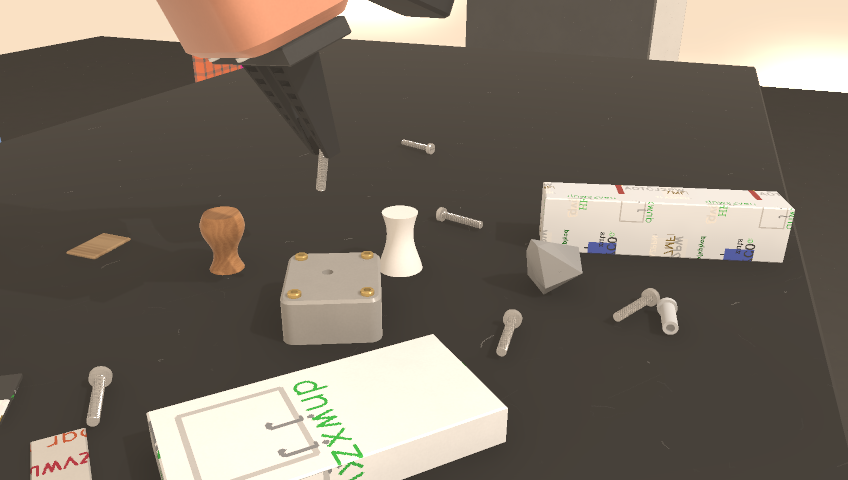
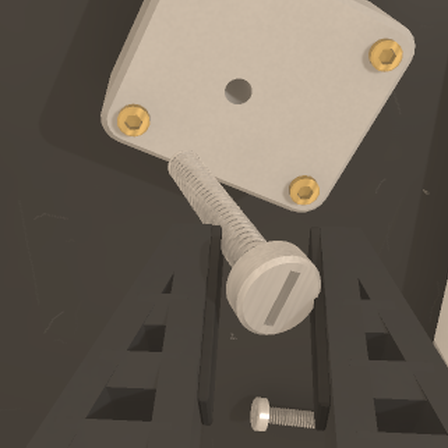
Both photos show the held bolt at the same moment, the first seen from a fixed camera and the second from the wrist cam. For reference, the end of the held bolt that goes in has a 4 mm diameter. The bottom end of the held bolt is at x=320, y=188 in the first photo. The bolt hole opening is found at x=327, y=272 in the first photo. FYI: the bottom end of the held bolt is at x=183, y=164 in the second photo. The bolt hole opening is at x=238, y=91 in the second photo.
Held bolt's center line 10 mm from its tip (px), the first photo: x=322, y=167
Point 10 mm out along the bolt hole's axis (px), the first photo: x=326, y=250
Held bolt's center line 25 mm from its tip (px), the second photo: x=270, y=283
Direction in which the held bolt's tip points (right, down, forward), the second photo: [-0.35, -0.35, 0.87]
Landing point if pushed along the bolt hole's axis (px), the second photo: x=178, y=76
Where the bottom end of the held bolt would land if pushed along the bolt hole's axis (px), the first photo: x=324, y=261
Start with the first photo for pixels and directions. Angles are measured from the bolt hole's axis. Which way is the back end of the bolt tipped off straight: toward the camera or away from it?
The back end is tipped toward the camera.
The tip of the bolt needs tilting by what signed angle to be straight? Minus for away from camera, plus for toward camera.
+14.0°
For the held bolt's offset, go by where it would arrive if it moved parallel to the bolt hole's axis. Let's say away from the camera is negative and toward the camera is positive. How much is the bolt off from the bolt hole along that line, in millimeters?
-10 mm
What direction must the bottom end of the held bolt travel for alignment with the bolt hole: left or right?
Right
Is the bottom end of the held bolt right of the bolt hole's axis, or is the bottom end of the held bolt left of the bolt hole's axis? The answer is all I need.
Left
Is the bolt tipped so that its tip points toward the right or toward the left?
Its tip points toward the left.
